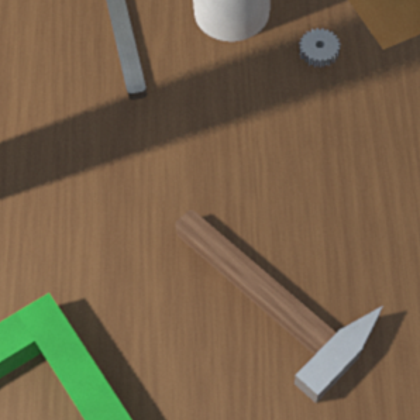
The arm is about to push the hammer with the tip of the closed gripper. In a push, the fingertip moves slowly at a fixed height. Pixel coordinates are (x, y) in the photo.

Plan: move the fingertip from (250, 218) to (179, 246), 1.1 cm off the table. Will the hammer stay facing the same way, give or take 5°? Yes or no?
No

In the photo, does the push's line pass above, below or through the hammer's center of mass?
Above it

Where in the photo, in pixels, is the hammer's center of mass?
(327, 349)

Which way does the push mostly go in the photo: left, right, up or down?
left
